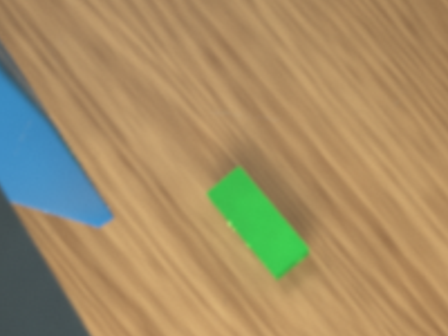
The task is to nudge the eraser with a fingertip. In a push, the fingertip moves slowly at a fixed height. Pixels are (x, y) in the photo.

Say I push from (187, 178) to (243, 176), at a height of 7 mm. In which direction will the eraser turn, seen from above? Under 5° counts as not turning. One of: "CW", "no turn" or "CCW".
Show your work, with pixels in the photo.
In the photo, it goes mostly right.
The center of mass is at (258, 224).
The push's line passes above the center of mass.
Pushing right, above the center of mass, turns it clockwise.
Answer: CW
